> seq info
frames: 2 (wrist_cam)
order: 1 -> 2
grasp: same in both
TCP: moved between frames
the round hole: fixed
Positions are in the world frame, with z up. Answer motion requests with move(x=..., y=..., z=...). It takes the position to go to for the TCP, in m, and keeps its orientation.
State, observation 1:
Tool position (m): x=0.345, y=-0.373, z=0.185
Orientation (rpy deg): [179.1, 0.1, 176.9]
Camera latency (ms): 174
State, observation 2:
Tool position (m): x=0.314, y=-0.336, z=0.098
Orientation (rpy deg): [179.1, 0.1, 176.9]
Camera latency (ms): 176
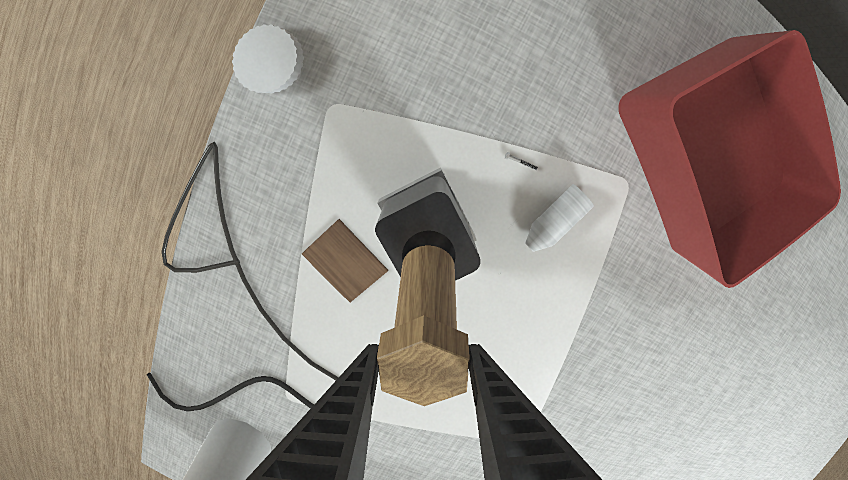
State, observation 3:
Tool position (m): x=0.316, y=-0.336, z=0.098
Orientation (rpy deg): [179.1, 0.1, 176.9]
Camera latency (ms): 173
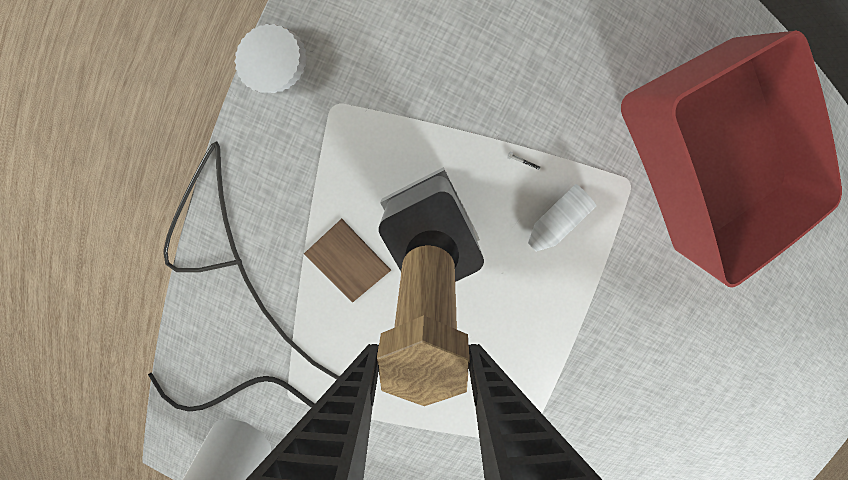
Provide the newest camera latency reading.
173 ms

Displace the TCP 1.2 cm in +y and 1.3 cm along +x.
move(x=0.329, y=-0.324, z=0.098)

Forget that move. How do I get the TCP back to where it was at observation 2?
move(x=0.314, y=-0.336, z=0.098)
